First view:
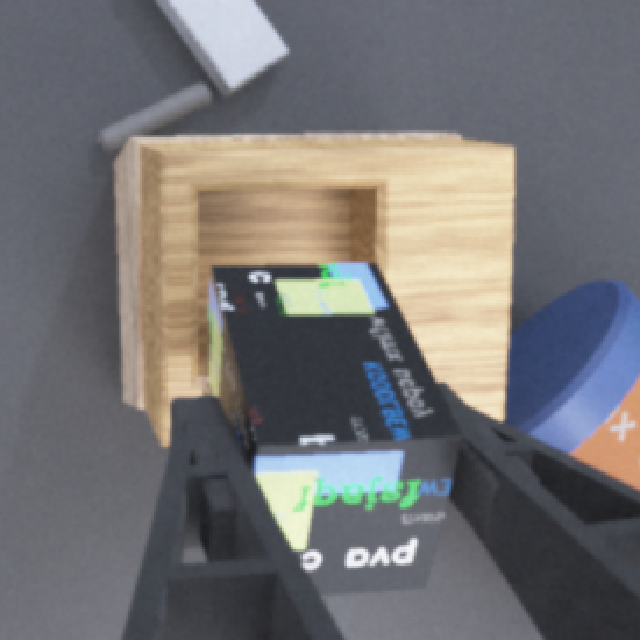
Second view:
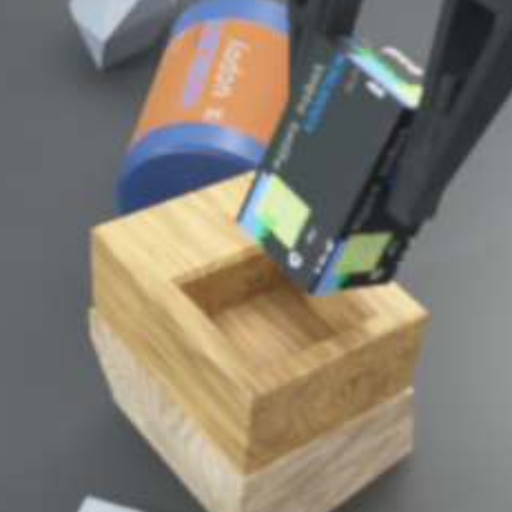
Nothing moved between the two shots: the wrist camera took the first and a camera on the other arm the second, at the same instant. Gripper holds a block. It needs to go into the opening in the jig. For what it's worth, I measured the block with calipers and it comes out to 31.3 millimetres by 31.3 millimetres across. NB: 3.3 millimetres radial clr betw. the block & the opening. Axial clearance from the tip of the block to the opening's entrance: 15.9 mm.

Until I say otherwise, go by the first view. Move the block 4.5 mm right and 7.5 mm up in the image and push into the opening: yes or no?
No. Tilt the block's rear end 2° right and 20° up in the image, pivoting on its tip. Then make that move, and push it straight in.
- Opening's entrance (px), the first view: (290, 282)
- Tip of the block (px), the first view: (287, 336)
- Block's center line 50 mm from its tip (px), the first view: (343, 508)
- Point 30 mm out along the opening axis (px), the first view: (333, 311)
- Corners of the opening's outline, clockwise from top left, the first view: (199, 191), (379, 187), (375, 368), (199, 377)
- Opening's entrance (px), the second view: (274, 297)
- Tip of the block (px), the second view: (313, 253)
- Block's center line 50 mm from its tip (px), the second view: (396, 85)
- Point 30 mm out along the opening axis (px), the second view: (284, 209)
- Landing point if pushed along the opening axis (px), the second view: (306, 298)
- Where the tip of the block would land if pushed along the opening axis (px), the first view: (268, 319)
